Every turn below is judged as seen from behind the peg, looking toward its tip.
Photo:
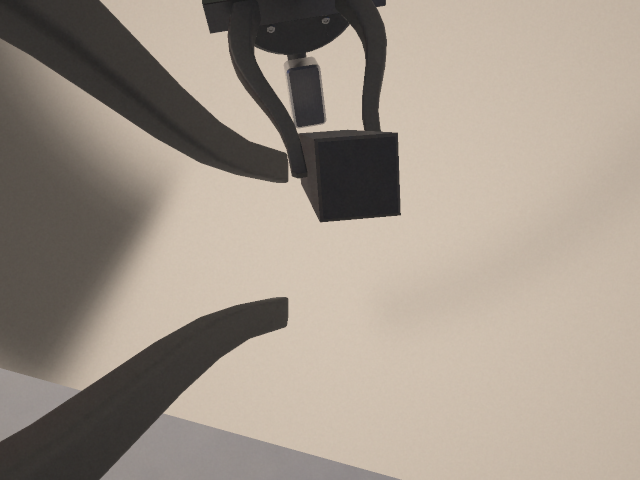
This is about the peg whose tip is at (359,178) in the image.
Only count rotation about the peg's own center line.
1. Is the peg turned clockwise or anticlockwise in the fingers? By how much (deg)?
anticlockwise, 5 deg
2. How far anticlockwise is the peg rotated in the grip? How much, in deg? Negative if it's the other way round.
5
